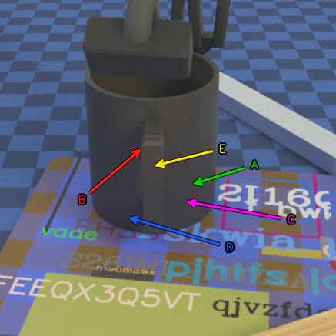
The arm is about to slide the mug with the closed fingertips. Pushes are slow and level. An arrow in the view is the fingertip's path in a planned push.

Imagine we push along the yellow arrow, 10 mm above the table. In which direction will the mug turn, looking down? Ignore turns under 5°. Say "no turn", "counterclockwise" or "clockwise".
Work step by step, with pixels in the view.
The push goes from (212, 151) to (156, 165).
In the view, it goes mostly left.
The center of mass is at (152, 151). Projected to the push's height, it's at (153, 189).
The push's line passes above the center of mass.
Pushing left, above the center of mass, turns it counterclockwise.
Answer: counterclockwise
